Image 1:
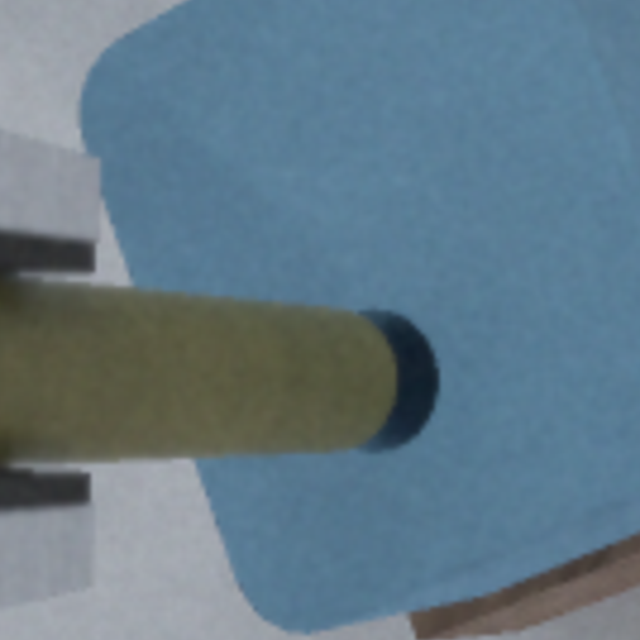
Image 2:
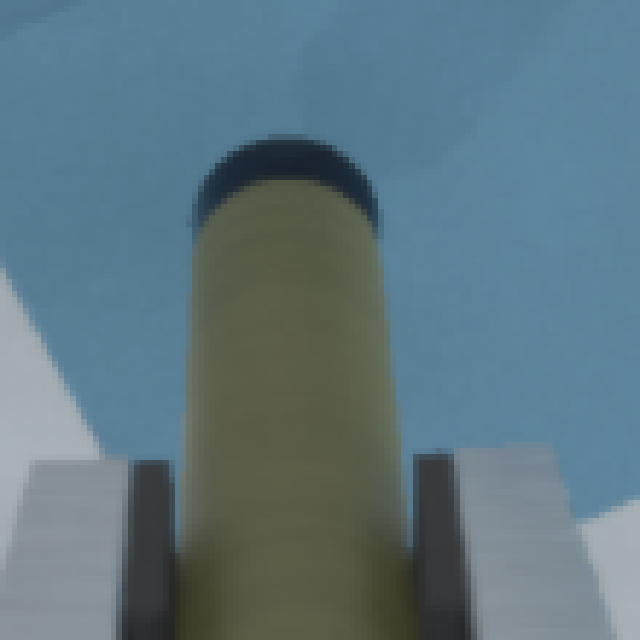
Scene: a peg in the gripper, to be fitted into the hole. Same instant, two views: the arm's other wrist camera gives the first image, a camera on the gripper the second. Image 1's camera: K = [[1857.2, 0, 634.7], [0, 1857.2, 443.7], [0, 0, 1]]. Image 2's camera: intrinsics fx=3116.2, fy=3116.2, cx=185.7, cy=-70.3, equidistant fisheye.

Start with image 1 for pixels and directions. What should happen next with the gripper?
It's lined up and straight, so push it straight in.
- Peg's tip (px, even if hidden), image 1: (339, 380)
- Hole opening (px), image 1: (374, 381)
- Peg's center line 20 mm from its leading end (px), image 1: (221, 377)
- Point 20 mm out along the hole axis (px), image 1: (265, 378)
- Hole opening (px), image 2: (285, 226)
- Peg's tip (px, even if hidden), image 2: (286, 261)
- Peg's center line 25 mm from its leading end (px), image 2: (290, 405)
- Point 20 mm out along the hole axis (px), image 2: (288, 332)
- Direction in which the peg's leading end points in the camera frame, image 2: [0.02, -0.28, 0.96]
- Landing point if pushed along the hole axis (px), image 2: (285, 226)
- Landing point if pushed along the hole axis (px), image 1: (374, 381)
